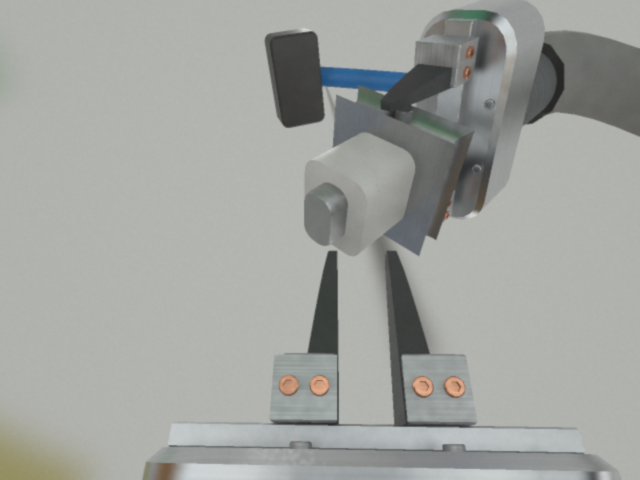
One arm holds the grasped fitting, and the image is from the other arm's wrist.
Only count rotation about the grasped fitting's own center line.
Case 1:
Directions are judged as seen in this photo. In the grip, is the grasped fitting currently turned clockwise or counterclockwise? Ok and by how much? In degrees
Clockwise, 9.4°
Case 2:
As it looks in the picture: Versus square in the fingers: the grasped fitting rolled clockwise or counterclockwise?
Clockwise
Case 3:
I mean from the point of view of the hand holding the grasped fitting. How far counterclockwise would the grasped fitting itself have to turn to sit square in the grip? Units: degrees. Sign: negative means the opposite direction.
-9.4
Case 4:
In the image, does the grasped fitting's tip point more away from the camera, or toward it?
Toward
